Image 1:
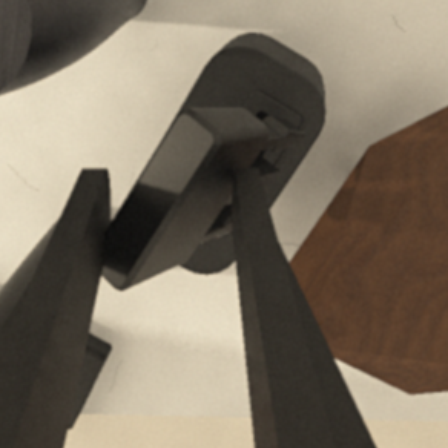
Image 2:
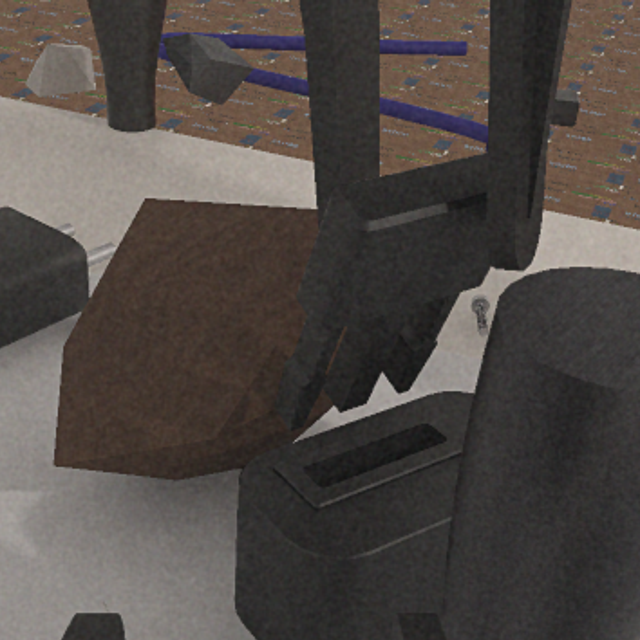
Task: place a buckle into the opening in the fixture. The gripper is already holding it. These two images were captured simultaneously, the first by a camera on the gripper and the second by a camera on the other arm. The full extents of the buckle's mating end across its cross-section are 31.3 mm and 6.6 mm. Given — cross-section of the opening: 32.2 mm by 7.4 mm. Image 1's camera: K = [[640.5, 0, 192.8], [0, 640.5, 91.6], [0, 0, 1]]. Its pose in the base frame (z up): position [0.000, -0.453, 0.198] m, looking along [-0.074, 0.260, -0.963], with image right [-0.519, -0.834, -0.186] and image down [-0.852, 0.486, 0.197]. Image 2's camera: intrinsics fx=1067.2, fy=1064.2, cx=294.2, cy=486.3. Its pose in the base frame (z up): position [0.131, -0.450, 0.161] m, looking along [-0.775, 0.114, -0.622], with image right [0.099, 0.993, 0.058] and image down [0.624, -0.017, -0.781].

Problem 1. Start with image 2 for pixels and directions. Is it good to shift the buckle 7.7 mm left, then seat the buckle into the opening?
No. That move goes the wrong way. Tilt the buckle's tail end 12 deg left and 17 deg to the far side, pivoting on its tip. Shift the buckle 7.7 mm right. Then slide it straight in.

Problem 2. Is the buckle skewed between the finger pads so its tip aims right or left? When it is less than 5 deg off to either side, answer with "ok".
Left

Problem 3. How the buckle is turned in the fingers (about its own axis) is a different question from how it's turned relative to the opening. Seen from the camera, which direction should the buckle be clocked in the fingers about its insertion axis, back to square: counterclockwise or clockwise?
counterclockwise

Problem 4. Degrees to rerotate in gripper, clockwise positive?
-35°

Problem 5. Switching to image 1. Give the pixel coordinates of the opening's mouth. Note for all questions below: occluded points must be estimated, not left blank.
(240, 165)

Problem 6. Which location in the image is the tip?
(264, 172)

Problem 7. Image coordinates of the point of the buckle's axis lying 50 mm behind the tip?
(160, 199)

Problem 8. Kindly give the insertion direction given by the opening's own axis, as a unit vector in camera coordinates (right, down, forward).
[0.19, -0.20, 0.96]

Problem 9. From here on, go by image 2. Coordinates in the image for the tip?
(343, 397)

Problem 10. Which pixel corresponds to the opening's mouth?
(376, 454)

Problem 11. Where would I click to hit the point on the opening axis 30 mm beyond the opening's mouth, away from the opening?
(394, 322)

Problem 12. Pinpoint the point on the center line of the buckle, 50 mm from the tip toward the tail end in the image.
(431, 202)

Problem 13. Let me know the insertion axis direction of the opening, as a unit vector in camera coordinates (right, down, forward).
[-0.06, 0.78, 0.62]

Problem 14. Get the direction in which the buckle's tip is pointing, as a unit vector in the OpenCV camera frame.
[-0.23, 0.53, 0.81]

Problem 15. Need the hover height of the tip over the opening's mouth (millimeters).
12.6 mm

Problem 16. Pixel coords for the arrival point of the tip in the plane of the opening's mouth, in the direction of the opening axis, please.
(338, 449)

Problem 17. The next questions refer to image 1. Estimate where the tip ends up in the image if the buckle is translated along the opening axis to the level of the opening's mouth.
(267, 157)
